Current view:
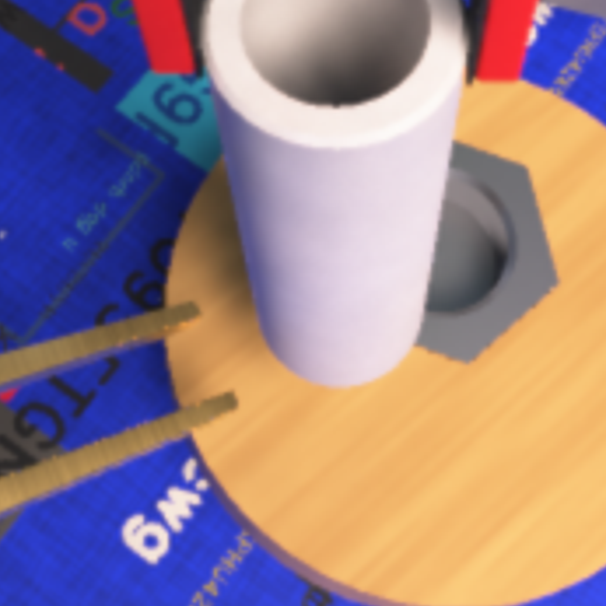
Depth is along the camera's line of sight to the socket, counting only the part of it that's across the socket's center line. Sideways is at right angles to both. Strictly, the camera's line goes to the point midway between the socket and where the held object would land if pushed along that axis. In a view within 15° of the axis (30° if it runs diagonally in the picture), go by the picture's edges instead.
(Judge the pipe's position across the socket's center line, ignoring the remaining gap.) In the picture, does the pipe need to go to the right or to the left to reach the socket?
It needs to go to the right.

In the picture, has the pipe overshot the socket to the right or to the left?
It has overshot to the left.

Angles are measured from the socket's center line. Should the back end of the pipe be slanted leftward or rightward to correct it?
It should be slanted rightward.

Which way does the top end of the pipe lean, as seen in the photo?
Left

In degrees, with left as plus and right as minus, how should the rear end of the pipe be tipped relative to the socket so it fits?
-6.6°

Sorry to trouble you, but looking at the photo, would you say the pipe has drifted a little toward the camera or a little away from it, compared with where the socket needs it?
toward

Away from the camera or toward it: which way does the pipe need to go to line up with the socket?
away
